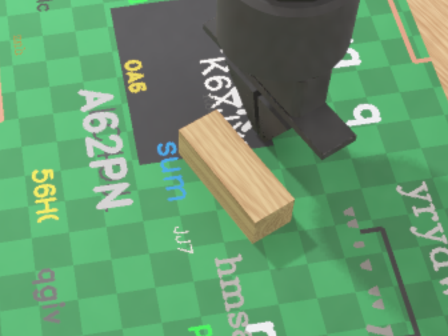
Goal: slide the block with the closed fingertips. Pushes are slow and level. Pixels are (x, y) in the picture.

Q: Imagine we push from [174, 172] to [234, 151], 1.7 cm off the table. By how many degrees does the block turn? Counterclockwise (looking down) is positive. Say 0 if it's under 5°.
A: -34
